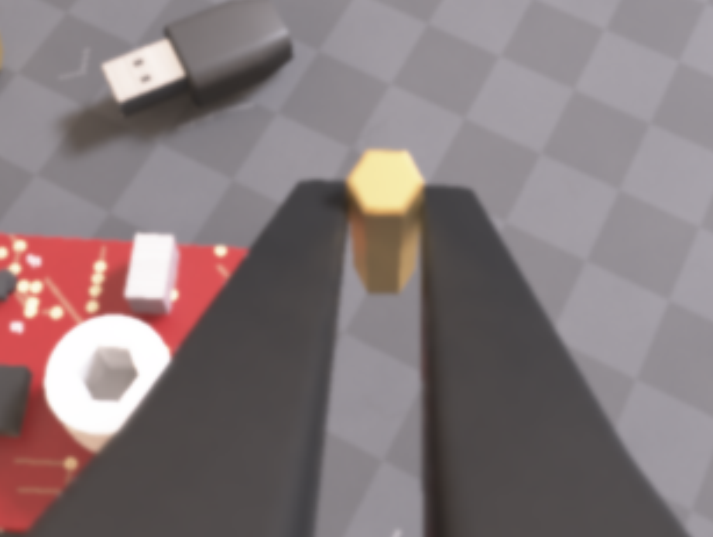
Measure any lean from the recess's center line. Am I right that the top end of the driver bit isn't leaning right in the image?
Yes

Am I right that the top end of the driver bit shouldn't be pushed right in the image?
No

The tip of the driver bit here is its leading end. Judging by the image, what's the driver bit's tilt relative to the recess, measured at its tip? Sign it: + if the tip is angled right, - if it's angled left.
3°

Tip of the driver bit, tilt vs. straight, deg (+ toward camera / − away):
-6°

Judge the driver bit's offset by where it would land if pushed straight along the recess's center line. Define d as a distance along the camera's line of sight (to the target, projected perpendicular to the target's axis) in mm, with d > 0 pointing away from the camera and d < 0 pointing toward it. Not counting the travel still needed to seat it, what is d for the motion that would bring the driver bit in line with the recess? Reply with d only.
-3

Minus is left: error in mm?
42 mm

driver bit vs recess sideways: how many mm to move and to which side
42 mm, left
